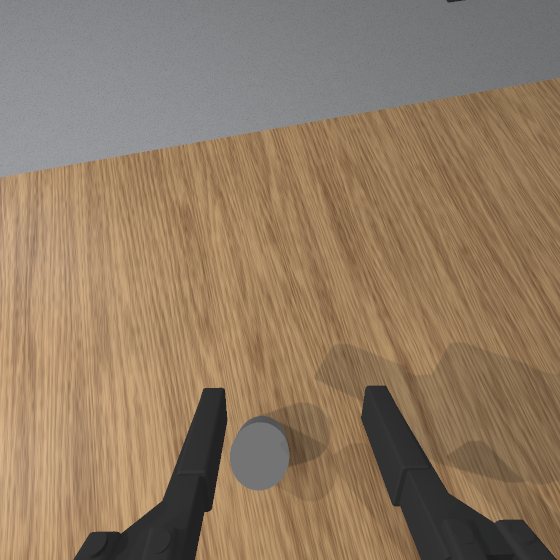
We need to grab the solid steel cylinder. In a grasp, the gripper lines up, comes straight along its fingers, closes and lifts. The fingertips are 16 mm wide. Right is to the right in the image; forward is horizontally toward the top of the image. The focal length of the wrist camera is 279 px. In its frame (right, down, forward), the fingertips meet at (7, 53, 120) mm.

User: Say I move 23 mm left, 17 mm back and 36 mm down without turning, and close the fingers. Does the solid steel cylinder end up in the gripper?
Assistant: Yes
